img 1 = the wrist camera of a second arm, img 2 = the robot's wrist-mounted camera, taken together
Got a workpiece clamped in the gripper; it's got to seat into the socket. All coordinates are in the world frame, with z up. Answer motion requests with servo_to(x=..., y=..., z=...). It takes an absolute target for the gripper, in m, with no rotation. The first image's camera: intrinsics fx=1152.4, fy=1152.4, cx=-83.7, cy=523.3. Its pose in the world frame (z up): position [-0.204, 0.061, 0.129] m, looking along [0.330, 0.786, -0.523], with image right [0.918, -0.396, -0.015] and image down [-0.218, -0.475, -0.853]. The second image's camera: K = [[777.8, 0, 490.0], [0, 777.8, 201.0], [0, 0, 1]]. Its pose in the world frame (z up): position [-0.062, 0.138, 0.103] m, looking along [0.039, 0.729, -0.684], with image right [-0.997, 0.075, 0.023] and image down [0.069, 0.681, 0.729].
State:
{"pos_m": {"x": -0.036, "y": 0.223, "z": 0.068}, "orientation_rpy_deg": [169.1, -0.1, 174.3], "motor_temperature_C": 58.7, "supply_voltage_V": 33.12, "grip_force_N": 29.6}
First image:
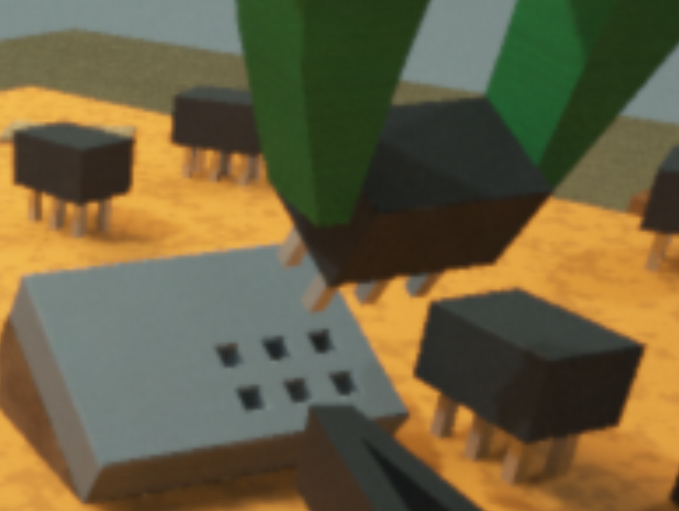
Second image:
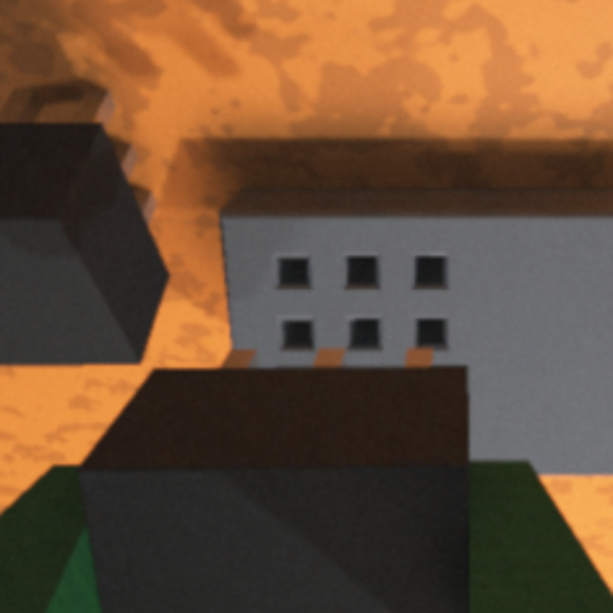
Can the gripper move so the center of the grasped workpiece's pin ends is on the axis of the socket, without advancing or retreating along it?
servo_to(x=-0.036, y=0.222, z=0.068)
